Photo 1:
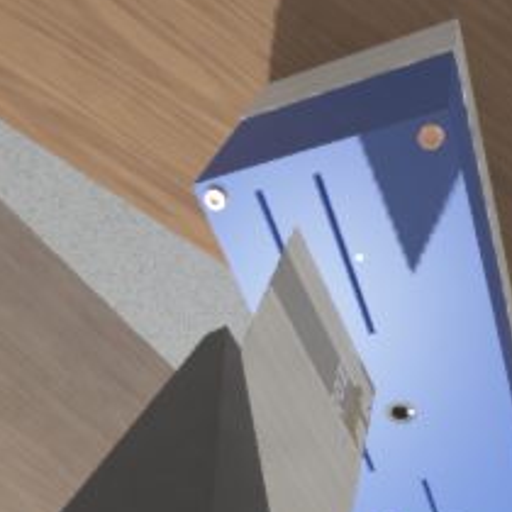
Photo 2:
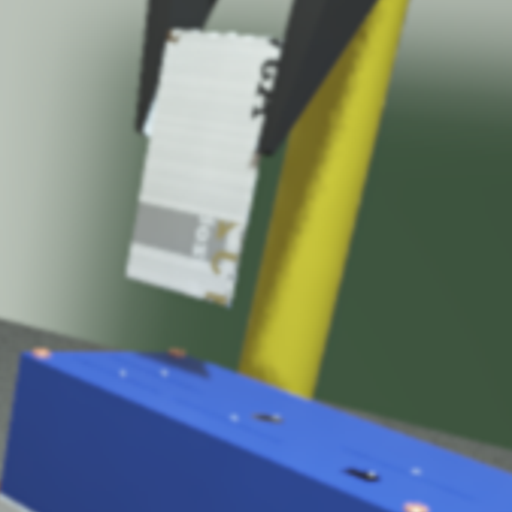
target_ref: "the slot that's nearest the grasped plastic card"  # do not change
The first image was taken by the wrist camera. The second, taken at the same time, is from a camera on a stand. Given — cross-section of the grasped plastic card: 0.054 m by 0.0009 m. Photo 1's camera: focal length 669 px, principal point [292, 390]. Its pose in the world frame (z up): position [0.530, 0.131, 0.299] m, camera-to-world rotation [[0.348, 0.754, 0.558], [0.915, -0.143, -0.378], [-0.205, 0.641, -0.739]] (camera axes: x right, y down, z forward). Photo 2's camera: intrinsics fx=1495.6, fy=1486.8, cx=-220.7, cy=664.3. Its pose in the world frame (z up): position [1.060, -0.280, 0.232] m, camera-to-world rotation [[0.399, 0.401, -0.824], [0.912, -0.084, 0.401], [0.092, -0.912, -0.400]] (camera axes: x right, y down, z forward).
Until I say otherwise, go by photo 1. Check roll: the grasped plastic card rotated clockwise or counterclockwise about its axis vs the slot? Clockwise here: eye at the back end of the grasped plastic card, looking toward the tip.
counterclockwise

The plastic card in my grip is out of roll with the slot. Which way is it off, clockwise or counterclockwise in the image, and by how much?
Counterclockwise, by 4°.

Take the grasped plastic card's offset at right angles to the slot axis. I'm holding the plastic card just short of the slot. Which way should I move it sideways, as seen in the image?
Left.

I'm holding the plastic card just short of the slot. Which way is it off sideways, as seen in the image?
Right.

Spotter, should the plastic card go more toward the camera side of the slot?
No

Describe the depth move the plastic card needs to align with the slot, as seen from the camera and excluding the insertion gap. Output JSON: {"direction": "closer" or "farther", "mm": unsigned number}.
{"direction": "farther", "mm": 1.5}
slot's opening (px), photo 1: [346, 259]
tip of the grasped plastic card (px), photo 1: [338, 314]
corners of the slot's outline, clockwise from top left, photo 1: [315, 179], [320, 178], [373, 329], [369, 330]
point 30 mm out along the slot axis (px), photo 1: [330, 315]
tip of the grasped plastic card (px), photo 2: [175, 290]
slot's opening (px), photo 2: [154, 373]
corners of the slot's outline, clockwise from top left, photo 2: [111, 357], [114, 357], [200, 391], [197, 391]
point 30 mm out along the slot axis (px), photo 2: [170, 291]
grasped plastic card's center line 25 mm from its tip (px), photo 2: [189, 219]
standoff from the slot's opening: 30.5 mm
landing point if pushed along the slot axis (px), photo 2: [159, 373]
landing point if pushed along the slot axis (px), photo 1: [354, 257]

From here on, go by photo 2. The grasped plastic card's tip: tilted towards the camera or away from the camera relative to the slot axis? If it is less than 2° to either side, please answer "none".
none

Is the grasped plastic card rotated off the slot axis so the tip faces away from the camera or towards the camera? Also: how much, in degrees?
0°

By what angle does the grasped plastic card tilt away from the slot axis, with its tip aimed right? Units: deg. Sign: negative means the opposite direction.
0
